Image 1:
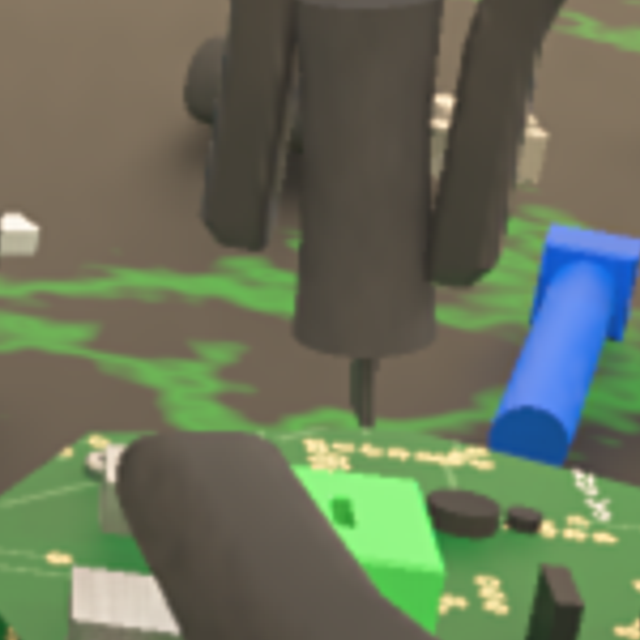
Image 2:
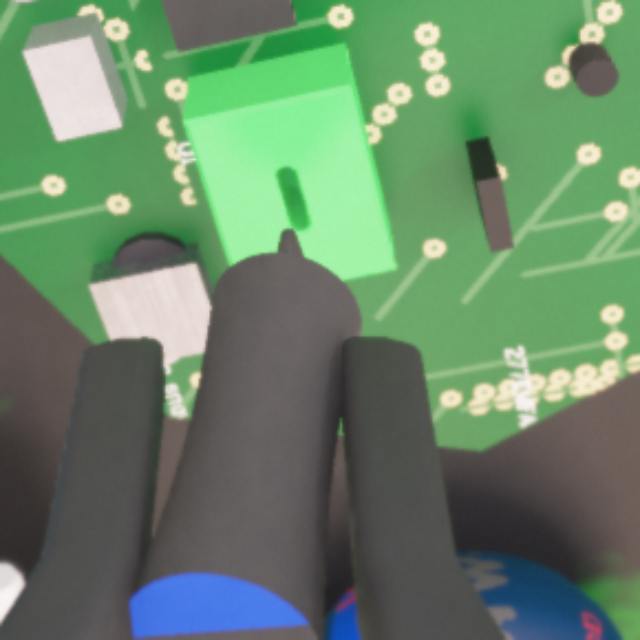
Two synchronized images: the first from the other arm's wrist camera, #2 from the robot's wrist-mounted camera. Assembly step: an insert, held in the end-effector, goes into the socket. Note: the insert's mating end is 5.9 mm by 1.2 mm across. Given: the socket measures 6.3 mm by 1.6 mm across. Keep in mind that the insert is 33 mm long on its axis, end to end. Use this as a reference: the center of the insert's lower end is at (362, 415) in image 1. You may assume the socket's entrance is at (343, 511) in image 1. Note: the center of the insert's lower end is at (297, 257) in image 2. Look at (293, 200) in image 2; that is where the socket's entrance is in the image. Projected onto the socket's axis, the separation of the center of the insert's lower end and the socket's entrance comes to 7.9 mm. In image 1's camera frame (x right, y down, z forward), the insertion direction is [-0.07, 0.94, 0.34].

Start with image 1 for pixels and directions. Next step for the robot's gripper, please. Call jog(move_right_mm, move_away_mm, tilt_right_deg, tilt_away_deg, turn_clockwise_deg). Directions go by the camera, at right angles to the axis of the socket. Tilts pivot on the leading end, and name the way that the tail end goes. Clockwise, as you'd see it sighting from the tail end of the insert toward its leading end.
jog(-0.2, -0.1, 8, 2, 3)

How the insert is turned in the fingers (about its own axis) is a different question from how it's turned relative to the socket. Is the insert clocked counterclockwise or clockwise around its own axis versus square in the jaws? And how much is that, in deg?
counterclockwise, 17.1°

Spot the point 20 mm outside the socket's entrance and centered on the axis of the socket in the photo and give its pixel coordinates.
(387, 264)

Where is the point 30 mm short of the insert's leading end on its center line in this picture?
(368, 27)

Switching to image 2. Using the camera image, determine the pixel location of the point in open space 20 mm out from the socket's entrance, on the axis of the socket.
(298, 366)

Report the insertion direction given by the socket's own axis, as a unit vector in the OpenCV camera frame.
[-0.01, -0.48, 0.88]

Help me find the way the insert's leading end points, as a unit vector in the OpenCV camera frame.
[0.14, -0.51, 0.85]

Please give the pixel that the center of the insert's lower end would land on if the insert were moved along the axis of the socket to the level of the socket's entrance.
(295, 199)

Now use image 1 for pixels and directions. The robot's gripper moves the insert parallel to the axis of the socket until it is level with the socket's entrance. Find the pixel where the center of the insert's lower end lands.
(345, 511)
